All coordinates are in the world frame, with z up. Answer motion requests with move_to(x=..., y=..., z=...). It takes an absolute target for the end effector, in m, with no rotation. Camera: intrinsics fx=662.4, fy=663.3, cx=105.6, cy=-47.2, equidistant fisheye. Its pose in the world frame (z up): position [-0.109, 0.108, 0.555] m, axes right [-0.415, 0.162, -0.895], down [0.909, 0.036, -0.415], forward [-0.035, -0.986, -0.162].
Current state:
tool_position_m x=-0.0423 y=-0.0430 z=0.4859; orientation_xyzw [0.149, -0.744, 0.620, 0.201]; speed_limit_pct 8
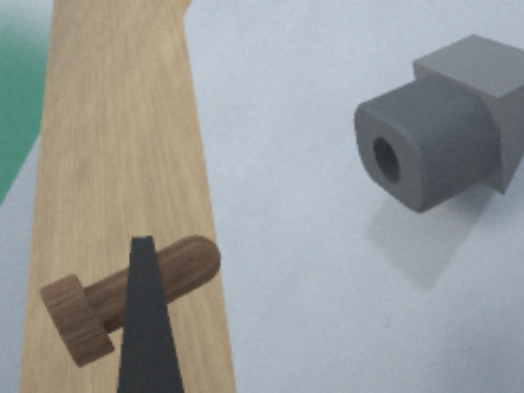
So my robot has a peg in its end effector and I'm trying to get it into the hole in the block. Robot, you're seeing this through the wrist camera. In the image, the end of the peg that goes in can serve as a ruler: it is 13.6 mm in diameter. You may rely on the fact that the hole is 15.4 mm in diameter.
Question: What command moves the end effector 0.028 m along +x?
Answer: move_to(x=-0.0143, y=-0.0430, z=0.4859)
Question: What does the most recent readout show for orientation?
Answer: [0.149, -0.744, 0.620, 0.201]
